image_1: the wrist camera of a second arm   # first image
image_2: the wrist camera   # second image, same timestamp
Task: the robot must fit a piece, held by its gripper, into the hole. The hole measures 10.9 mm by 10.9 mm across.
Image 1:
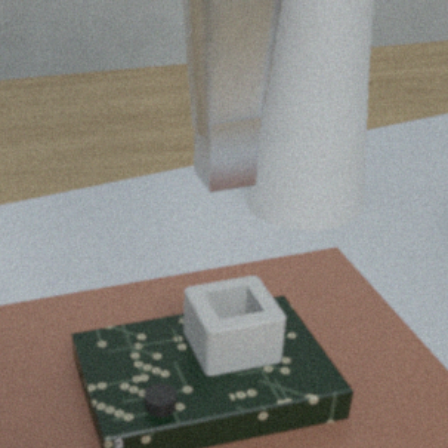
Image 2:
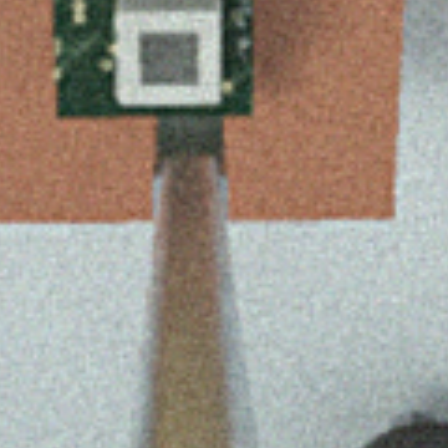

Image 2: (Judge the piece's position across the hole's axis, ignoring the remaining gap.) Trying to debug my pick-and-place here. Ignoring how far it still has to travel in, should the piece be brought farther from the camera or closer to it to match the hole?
Farther
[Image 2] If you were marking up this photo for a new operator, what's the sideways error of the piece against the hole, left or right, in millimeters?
Right, 3.6 mm
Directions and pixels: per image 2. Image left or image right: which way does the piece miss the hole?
Image right
